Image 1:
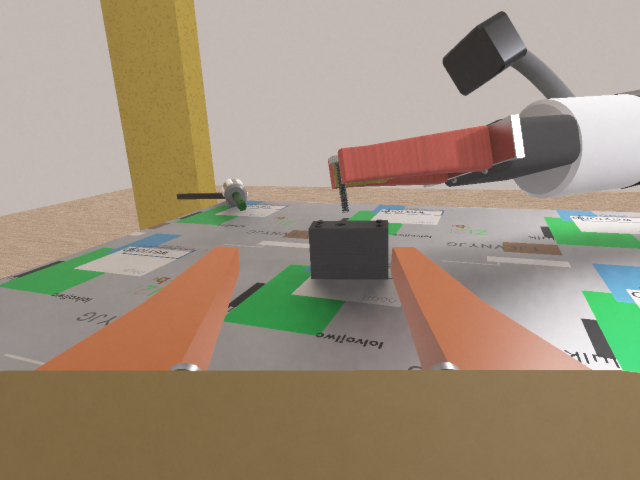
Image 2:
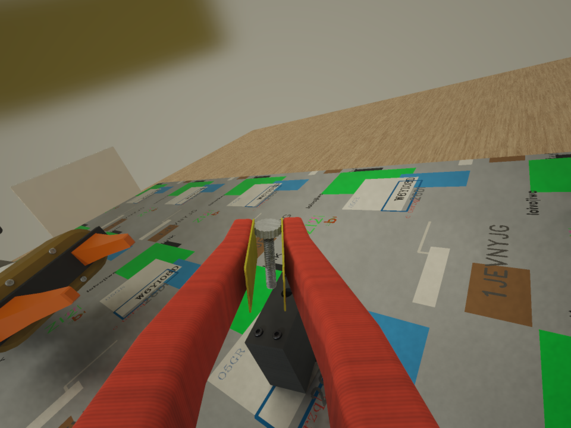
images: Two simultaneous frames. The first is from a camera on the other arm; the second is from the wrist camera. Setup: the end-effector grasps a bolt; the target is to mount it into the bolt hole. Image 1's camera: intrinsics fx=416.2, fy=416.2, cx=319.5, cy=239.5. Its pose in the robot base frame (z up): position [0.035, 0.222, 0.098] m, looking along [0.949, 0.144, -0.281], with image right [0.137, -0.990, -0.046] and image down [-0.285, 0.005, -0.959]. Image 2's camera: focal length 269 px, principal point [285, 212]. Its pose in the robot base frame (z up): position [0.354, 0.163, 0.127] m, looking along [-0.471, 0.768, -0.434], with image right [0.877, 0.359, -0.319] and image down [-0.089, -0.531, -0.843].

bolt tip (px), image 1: [345, 212]
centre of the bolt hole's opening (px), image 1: [340, 224]
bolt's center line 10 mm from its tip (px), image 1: [343, 196]
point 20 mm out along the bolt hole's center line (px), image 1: [339, 192]
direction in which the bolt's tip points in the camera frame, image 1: [0.14, 0.99, 0.00]
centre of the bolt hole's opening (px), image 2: [286, 292]
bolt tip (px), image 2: [271, 285]
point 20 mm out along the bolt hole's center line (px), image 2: [273, 262]
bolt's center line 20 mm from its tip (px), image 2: [269, 251]
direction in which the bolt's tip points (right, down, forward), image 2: [0.03, 0.90, 0.44]
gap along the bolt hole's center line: 8.6 mm
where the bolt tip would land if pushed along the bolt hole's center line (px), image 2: [277, 298]
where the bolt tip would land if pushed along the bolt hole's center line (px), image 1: [346, 226]
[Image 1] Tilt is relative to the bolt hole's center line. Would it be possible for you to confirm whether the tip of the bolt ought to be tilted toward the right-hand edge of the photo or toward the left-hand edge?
It ought to be tilted toward the left-hand edge.
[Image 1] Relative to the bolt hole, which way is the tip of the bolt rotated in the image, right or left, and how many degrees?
Right, 6 degrees
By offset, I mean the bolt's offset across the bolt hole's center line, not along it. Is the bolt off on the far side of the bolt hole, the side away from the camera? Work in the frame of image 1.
No
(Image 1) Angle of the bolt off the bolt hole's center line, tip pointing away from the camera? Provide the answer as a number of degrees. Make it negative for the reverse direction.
-16
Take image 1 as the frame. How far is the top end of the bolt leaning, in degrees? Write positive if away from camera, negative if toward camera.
+16°
